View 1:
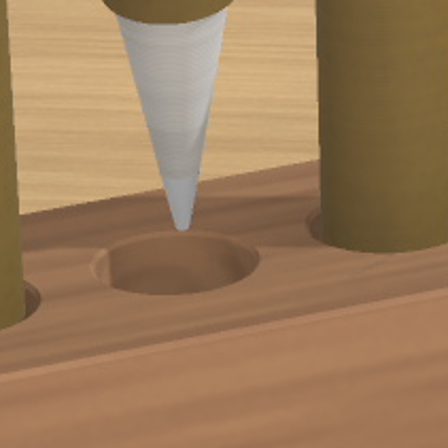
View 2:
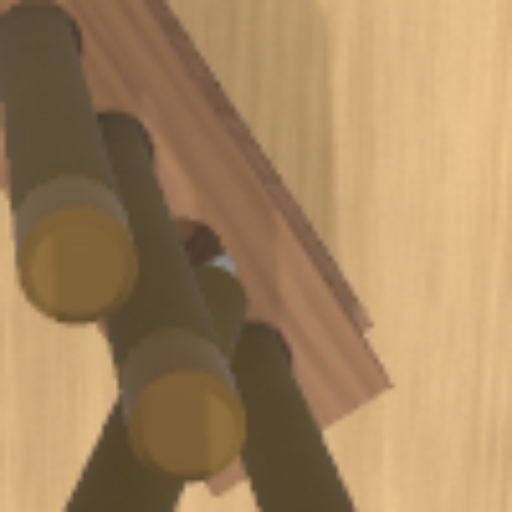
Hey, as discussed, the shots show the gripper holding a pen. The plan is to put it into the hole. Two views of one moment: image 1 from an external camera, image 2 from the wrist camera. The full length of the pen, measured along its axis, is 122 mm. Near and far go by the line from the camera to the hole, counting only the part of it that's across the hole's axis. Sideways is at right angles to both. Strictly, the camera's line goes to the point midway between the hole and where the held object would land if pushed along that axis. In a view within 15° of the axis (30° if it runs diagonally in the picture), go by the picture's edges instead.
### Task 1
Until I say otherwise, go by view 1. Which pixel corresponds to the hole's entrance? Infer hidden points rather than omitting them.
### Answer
[174, 262]

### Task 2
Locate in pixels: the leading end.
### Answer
[182, 226]

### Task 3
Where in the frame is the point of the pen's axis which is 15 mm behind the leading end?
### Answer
[171, 20]

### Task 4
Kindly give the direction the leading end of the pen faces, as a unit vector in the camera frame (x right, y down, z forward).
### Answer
[0.09, 0.75, 0.66]

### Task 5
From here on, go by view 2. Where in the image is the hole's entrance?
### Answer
[179, 262]

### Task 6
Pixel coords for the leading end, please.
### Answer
[226, 256]

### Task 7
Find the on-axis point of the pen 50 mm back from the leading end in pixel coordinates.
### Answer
[162, 409]

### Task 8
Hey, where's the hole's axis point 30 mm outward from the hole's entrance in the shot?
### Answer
[205, 336]

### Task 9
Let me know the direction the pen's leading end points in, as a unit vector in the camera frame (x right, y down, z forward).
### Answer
[0.19, -0.34, 0.92]

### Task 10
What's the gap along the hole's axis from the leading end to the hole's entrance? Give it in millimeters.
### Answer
0.2 mm

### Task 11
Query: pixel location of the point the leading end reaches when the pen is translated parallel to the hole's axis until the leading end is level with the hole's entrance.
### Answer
[226, 255]

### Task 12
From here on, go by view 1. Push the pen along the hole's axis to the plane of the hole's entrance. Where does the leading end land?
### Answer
[182, 229]

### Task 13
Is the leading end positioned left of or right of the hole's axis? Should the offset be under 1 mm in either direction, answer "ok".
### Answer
ok

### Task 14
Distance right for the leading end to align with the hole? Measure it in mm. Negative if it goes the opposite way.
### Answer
-0.6

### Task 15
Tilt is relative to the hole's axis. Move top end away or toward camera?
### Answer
away

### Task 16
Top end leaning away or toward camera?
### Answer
toward

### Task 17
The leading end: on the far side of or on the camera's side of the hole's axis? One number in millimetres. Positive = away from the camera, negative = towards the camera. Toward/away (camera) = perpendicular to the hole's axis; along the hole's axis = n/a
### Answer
5.2

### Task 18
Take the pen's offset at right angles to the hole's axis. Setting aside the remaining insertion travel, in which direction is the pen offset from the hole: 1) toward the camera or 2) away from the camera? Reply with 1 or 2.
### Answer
2
